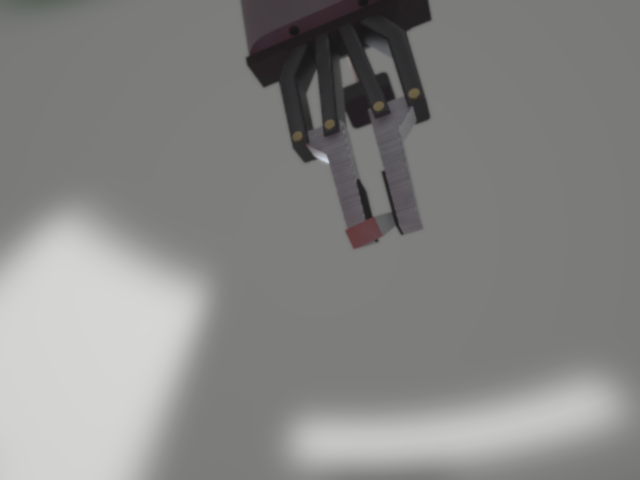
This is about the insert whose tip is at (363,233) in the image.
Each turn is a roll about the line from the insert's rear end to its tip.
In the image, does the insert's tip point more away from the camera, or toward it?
Toward
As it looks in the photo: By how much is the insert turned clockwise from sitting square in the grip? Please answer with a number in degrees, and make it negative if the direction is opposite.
-8
